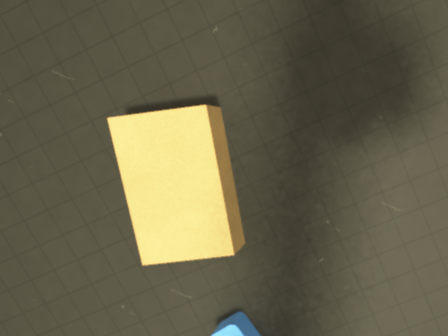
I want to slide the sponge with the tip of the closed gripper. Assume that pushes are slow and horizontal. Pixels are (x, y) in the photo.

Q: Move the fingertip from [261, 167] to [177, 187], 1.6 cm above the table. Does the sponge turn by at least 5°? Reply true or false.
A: false
